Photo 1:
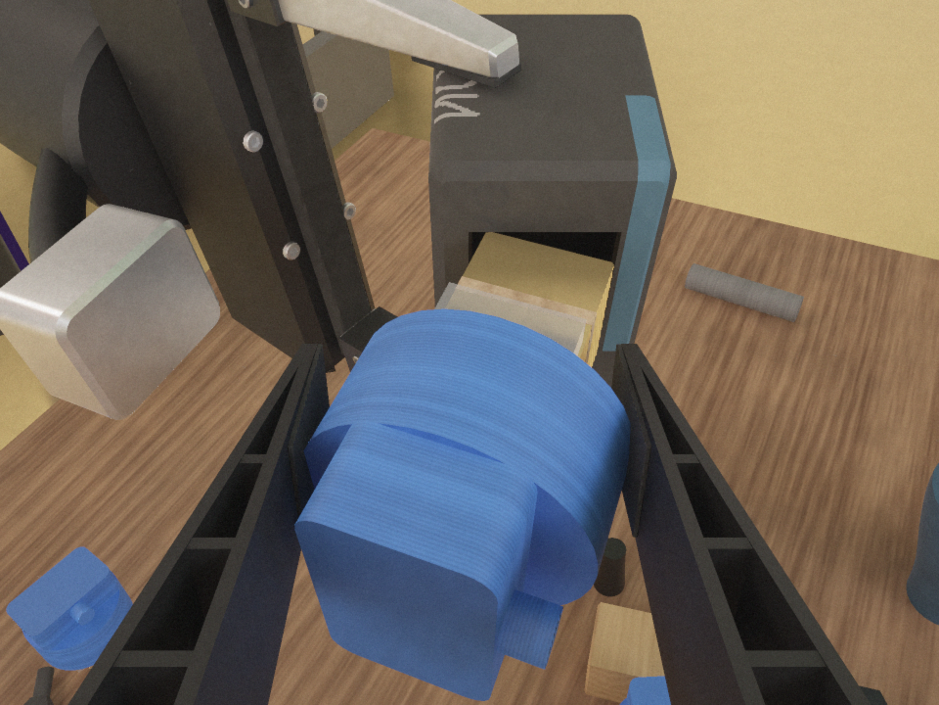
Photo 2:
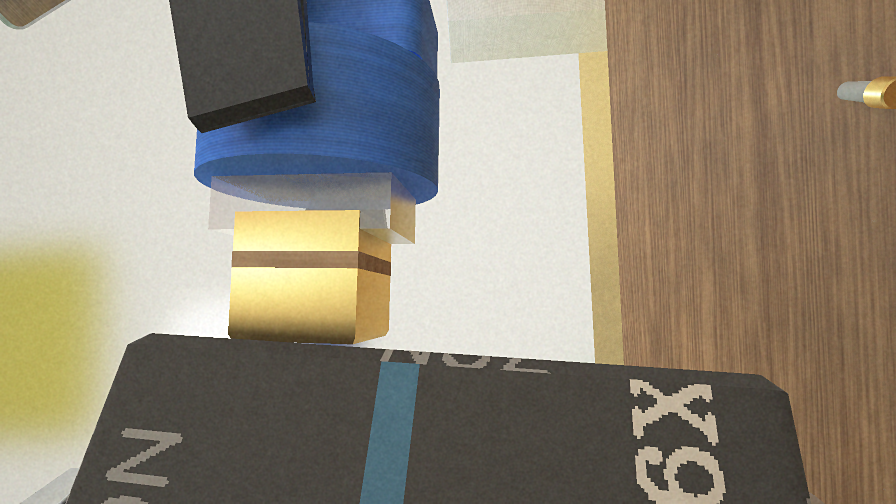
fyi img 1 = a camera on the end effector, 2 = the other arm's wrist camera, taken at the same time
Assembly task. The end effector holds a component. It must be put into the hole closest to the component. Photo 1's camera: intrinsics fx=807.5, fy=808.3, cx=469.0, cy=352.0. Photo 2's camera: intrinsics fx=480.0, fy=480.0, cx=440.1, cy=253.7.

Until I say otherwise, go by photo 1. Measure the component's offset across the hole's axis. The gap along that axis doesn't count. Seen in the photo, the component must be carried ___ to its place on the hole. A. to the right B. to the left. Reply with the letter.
B

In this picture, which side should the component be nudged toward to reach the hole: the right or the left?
It should be nudged toward the left.

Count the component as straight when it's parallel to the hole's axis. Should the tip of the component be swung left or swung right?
It should be swung left.

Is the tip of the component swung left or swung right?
It's swung right.

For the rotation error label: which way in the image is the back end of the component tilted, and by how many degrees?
Left, 20°

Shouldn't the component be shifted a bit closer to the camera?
No

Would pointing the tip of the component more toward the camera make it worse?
No

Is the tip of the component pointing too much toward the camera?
No
